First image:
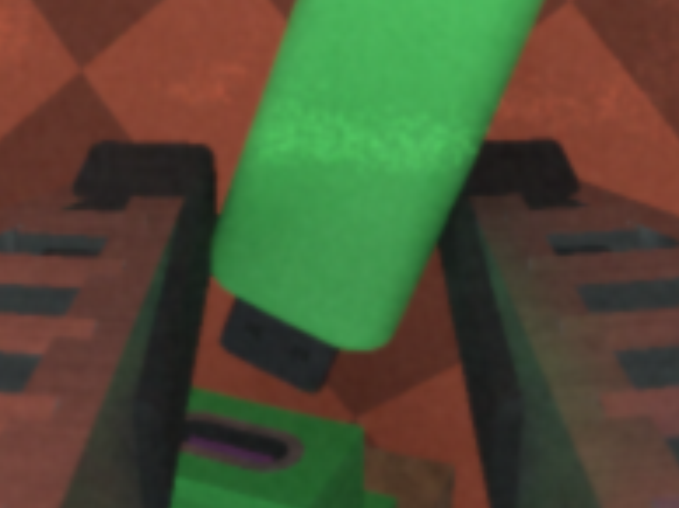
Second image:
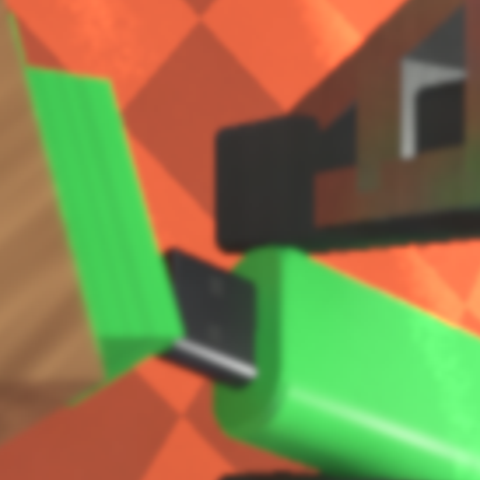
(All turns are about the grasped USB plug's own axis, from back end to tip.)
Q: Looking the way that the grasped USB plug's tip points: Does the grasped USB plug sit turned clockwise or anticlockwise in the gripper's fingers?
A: clockwise
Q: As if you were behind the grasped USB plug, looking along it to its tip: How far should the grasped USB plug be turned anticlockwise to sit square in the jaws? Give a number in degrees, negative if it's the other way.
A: 22
